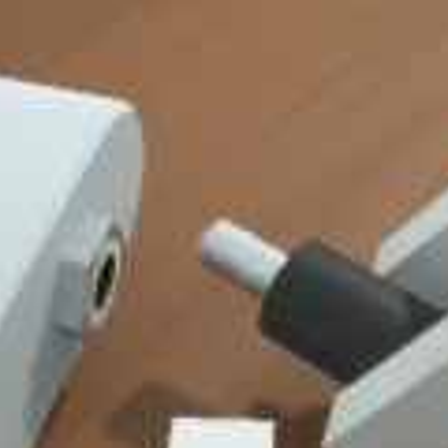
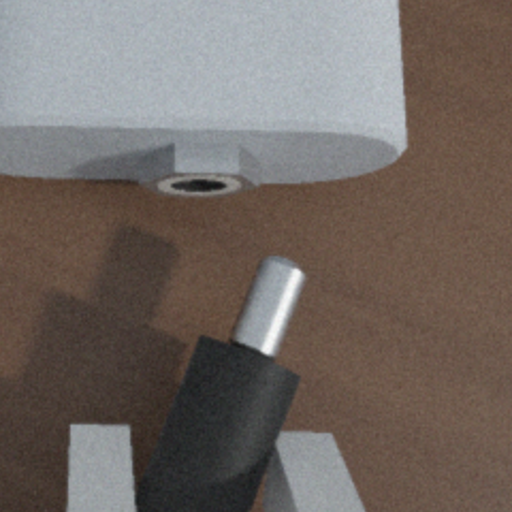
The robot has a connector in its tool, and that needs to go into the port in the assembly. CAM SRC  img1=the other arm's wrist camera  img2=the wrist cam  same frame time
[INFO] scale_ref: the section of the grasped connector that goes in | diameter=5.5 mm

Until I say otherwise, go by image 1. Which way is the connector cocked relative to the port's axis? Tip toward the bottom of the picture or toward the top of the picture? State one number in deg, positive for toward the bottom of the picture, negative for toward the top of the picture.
-17
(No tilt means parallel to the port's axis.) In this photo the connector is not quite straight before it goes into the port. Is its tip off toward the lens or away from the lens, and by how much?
Away from the lens, 14°
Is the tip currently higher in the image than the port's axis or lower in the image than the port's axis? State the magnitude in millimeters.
7 mm higher
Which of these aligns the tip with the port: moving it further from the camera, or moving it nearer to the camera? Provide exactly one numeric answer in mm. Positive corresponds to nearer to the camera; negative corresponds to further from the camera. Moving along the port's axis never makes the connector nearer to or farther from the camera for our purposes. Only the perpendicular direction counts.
7
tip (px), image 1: (208, 238)
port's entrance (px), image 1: (104, 282)
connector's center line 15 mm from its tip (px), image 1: (323, 306)
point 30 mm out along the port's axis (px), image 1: (391, 345)
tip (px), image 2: (286, 262)
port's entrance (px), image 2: (198, 185)
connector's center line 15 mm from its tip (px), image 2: (235, 391)
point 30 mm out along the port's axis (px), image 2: (200, 467)
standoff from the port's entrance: 8 mm
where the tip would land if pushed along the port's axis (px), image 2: (284, 188)
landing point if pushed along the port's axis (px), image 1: (135, 223)
